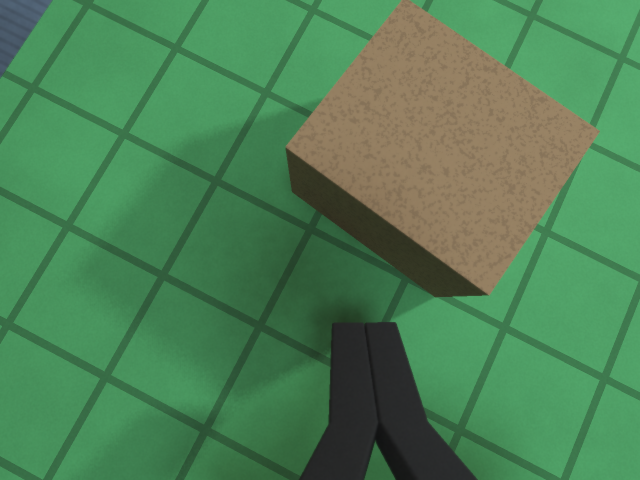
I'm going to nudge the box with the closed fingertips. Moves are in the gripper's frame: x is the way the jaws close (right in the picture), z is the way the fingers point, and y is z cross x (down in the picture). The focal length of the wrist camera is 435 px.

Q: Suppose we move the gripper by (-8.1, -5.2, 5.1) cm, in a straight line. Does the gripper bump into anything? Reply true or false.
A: false
